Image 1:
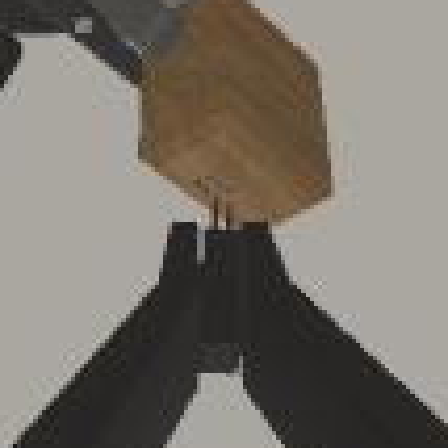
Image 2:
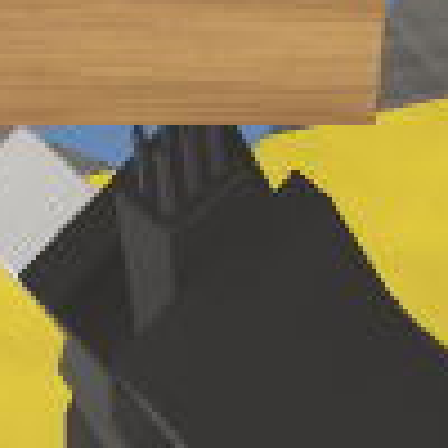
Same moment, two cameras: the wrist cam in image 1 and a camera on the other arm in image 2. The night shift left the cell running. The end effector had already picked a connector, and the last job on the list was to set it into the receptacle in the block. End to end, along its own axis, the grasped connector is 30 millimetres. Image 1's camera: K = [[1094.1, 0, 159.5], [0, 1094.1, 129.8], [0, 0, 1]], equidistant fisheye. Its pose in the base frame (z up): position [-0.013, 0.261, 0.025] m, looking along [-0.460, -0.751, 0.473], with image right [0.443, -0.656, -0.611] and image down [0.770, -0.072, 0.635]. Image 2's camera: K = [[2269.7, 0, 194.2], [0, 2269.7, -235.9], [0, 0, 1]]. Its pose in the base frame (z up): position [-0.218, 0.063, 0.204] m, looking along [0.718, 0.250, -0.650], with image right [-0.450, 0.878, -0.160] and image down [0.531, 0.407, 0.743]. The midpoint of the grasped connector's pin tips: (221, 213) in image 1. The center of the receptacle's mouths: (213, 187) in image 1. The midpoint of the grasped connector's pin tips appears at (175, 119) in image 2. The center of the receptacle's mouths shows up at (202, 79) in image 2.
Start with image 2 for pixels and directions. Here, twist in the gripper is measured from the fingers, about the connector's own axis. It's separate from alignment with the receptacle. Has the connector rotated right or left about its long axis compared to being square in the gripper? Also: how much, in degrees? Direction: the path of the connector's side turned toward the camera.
0 deg
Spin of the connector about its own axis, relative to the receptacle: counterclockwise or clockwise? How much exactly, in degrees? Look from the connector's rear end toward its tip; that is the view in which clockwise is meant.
clockwise, 42 deg
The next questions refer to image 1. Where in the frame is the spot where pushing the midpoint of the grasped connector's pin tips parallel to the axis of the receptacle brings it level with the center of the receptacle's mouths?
(221, 192)
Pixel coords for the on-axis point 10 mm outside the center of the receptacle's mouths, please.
(214, 234)
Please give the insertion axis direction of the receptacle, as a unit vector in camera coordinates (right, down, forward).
[0.02, -0.74, 0.68]
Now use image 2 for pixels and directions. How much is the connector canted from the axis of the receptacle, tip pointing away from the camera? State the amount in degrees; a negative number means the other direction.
-1
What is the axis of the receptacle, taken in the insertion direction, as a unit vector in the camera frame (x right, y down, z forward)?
[0.01, -0.77, -0.64]
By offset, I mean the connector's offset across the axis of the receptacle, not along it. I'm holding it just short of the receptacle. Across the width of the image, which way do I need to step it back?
To the right.
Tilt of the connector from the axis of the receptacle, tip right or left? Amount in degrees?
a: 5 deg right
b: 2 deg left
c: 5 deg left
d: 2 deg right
c
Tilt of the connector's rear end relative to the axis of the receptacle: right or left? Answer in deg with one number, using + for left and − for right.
-5
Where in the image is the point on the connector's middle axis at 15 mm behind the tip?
(190, 242)
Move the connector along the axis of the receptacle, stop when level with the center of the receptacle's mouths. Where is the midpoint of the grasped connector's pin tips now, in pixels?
(175, 78)
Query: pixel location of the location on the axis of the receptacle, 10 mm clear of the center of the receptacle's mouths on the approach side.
(201, 168)
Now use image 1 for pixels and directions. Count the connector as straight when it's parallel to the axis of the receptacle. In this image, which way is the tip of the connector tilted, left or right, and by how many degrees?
Right, 2 degrees
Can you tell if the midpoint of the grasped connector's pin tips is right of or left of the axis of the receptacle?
right
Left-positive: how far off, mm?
-1.3 mm
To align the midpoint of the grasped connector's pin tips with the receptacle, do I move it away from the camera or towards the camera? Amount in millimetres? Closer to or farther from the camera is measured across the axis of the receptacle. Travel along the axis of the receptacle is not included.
towards, 1.5 mm
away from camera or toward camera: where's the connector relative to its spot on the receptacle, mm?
away from camera, 1.5 mm
